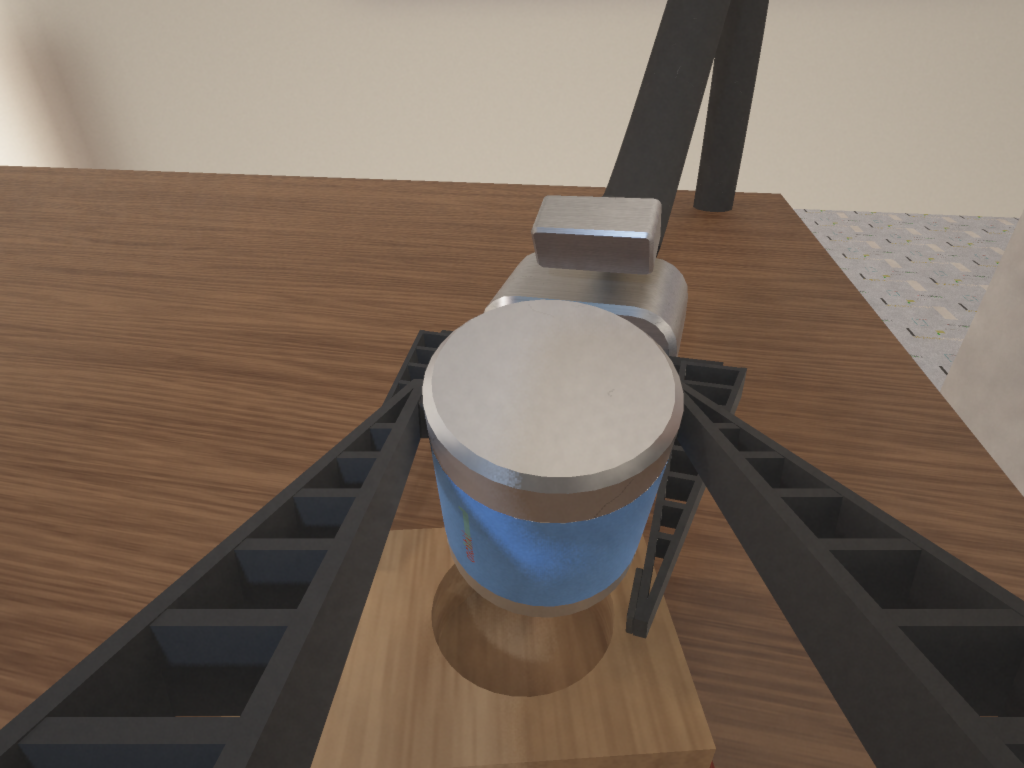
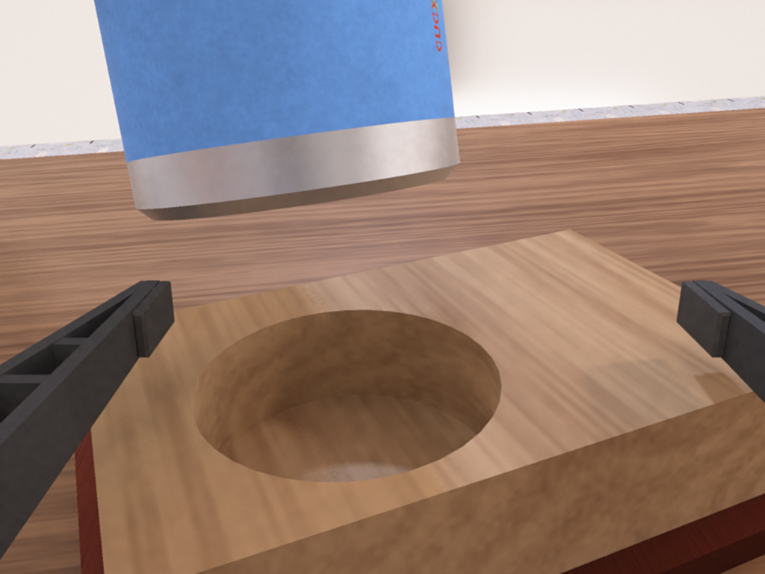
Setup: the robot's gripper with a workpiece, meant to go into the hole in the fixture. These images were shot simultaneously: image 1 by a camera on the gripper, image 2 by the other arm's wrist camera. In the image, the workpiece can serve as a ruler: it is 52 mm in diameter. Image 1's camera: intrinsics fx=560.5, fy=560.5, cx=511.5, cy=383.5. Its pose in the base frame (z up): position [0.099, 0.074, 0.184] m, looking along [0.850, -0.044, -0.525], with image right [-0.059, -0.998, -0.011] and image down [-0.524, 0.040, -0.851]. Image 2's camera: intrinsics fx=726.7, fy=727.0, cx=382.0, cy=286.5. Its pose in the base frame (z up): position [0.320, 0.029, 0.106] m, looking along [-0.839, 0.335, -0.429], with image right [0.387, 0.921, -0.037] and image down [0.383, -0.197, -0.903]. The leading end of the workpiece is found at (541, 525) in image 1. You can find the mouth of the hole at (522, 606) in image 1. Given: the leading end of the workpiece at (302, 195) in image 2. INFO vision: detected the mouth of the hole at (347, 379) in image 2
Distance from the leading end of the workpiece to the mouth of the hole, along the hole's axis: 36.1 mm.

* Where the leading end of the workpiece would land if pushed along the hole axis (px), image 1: (539, 608)
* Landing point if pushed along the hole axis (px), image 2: (319, 382)
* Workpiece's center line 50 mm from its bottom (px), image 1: (550, 407)
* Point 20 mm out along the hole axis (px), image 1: (522, 562)
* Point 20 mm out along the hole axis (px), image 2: (340, 282)
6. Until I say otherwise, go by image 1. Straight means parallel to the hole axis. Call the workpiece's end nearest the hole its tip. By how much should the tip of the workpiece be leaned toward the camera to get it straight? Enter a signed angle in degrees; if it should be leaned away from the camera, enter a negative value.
15°
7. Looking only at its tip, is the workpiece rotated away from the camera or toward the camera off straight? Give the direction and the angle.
Away from the camera, 15°
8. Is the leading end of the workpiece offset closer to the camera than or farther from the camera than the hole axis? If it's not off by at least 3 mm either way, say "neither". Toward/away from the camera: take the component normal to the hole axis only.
neither
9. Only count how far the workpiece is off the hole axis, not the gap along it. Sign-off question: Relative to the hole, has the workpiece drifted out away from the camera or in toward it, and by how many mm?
In toward the camera, 1 mm
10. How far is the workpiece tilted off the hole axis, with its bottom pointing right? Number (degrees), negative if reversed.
-1
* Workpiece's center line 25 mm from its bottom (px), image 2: (278, 37)
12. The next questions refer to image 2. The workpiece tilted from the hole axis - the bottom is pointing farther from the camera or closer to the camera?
Closer
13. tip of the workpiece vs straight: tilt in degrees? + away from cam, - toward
-15°
